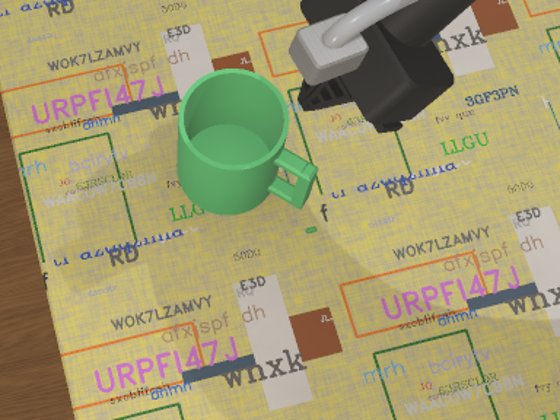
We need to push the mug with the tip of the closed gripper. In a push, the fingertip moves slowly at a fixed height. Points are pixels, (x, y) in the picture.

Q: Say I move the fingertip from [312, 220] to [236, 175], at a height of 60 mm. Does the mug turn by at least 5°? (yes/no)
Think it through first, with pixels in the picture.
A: In the picture, it goes mostly left.
The center of mass is at [237, 152]. Projected to the push's height, it's at [238, 141].
The push's line passes below the center of mass.
Pushing left, below the center of mass, turns it clockwise.
Answer: yes
